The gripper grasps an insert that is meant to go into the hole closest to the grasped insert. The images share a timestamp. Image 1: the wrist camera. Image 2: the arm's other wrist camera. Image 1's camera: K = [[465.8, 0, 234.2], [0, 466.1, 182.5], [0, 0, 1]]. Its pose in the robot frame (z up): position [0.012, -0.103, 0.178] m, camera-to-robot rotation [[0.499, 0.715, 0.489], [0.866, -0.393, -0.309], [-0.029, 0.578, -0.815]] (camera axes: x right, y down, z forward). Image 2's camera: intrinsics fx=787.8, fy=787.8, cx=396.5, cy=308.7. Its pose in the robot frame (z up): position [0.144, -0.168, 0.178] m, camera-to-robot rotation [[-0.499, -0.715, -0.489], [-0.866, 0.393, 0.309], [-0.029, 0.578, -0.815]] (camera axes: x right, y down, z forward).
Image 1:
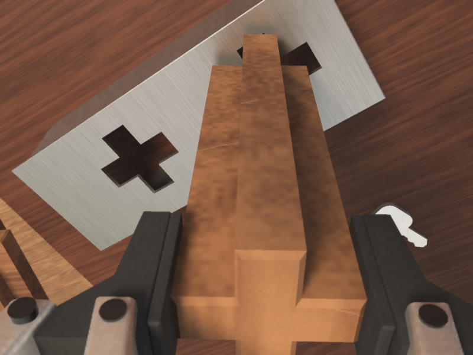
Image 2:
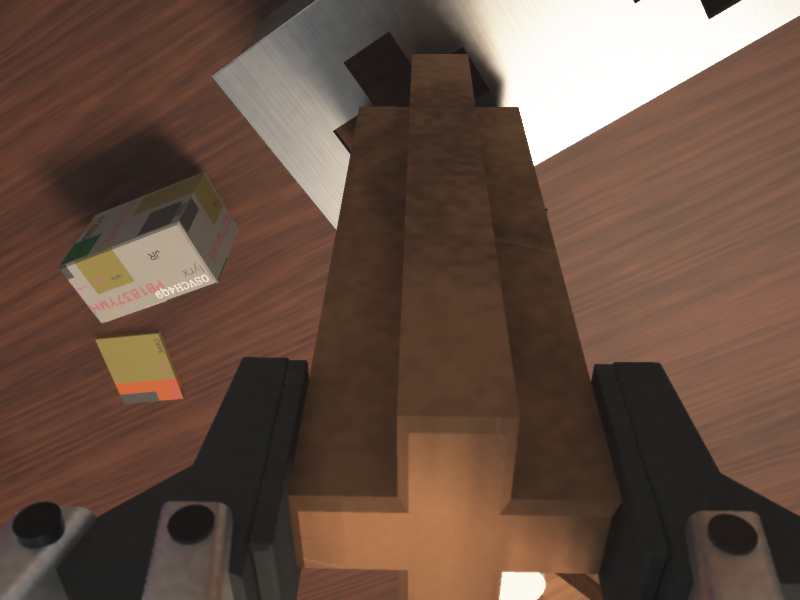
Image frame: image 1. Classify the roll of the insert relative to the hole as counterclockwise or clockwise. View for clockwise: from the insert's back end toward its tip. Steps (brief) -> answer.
Across its tip, its midline runs from (216, 78) to (301, 79)
Matched to the hole, that would run from (223, 100) to (296, 56)
So it's rolled about 34° clockwise
Answer: clockwise
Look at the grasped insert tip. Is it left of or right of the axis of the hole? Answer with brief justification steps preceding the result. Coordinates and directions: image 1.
Tip at (258, 79), hole at (274, 79)
Gap along the axis ≈ 5.5 mm
Pushed straight in, it lands at (258, 73)
Its miss has a component of 15.4 px left
Scale that way ≈ 2.44 px/mm
Offset = 15.4 / 2.44 = 6.3 mm
Answer: left
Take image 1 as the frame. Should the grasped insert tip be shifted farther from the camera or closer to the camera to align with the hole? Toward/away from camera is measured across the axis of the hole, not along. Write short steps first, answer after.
Image 1: tip at (258, 79), hole at (274, 79)
Image 2: tip at (437, 130), hole at (410, 112)
Let g be the gap along the axis, d the offset away from image 1's camera, and s the offset to the right in image 1
s ≈ -6.3 mm
In image 1 it looks -0.7 mm out along the axis: 0.39 g + 0.92 d + 0.04 s = -0.7
In image 2 it looks 3.9 mm out along the axis: 0.36 g - 0.92 d + 0.12 s = 3.9
Solving: g = 5.6 mm, d = -2.9 mm
Answer: farther
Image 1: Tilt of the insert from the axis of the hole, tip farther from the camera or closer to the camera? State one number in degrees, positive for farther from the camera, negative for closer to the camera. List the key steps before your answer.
Tip at (258, 79)
50 mm back along its center line: (261, 142)
If it were straight, that would be at (261, 142)
The difference has a component of 0.0 px farther from the camera
At about 2.77 px/mm, that's 0.0 / 2.77 = 0.0 mm
Its back end leans asin(0.0 / 50) = 0° that way
Answer: 0
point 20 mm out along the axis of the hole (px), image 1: (276, 100)
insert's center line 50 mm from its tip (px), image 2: (441, 237)
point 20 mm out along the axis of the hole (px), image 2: (409, 146)
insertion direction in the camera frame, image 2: [0.03, -0.58, 0.82]
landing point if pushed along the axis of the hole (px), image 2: (437, 121)
